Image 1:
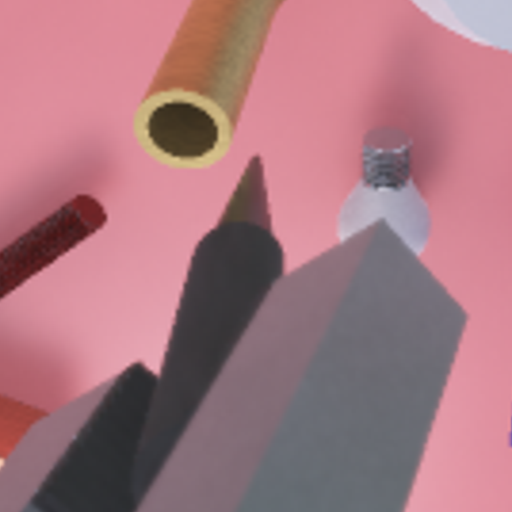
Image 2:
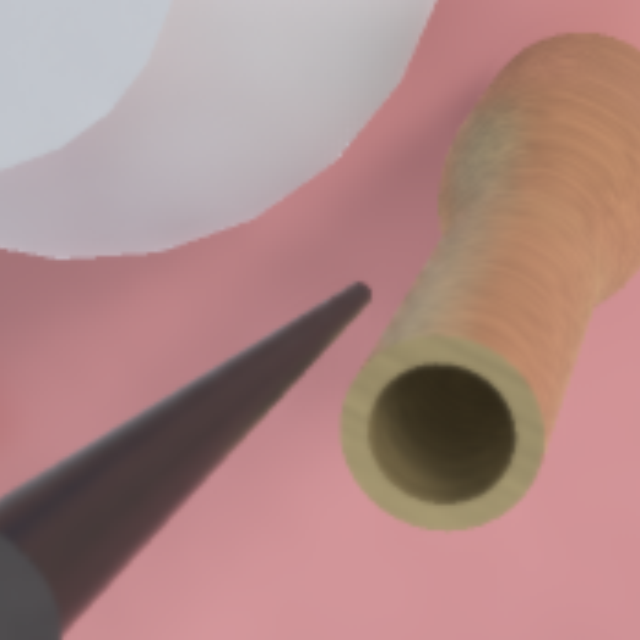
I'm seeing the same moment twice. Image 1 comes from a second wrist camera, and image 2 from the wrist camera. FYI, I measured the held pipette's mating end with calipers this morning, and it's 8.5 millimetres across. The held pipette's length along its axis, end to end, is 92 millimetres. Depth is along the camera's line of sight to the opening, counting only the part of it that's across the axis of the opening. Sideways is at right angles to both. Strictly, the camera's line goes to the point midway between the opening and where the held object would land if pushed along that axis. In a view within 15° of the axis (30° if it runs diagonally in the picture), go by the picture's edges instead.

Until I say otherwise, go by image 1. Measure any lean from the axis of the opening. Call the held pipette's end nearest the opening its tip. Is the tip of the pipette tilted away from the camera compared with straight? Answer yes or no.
yes

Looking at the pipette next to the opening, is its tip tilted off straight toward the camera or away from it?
Its tip is tilted off away from the camera.

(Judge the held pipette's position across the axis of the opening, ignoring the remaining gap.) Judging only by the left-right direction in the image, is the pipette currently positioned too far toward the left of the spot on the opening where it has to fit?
No

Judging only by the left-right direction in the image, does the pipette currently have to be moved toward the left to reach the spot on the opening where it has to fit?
Yes
